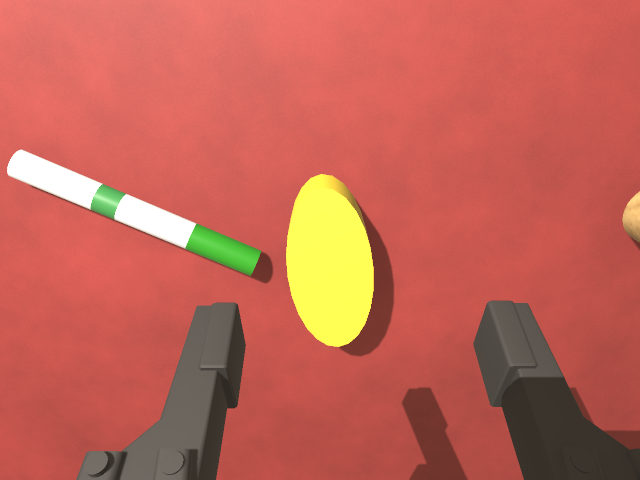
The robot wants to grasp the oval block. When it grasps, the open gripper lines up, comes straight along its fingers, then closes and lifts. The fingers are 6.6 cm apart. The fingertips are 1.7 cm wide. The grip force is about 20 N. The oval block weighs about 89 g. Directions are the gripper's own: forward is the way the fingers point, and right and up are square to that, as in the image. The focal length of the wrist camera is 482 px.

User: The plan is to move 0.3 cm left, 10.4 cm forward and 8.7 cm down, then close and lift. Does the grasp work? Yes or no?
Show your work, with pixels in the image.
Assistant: Open fingertips: (277, 272) and (395, 271)
Their height above the table: 2.2 cm
Way in: clear.
The fingers overlap it by 1.0 cm from their tips.
Width at the pads: 4.6 cm
Once gripped, the pads press on it head-on.
Weight: about 89 g
Center of mass: (330, 262)
The pads can hold that.
Answer: Yes

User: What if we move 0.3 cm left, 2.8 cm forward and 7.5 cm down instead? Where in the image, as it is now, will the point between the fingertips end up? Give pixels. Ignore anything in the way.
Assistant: (341, 380)

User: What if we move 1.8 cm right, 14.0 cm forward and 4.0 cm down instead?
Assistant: (374, 164)

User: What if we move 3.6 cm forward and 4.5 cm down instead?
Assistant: (349, 321)

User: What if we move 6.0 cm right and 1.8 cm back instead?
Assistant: (602, 379)

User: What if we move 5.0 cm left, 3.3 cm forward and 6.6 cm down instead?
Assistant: (230, 360)

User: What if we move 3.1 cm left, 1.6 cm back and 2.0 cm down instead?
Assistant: (250, 415)

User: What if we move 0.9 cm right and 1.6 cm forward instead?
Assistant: (386, 282)
